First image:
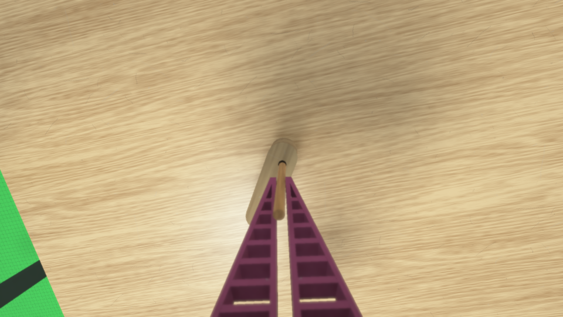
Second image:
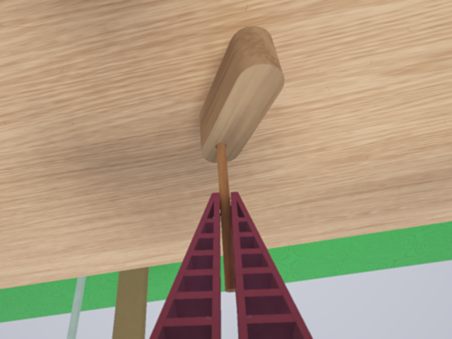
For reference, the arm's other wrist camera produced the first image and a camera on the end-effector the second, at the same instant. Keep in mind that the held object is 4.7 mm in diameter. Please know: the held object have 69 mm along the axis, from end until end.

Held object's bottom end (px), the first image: (282, 165)
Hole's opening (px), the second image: (220, 146)
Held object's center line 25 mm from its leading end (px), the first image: (281, 177)
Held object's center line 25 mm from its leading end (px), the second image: (224, 187)
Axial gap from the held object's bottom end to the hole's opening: 0.3 mm
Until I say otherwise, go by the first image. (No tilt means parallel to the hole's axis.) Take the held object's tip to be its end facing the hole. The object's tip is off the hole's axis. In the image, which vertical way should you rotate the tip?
Down
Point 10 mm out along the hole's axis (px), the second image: (222, 162)
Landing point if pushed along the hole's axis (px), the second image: (220, 145)
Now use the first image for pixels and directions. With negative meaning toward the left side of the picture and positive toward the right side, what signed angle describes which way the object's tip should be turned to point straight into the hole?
+2°
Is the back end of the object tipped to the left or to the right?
right
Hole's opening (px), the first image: (282, 164)
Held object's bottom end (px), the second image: (220, 145)
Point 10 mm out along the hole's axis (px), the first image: (281, 168)
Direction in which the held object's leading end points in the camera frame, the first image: [0.02, -0.24, 0.97]
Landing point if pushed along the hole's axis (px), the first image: (282, 165)
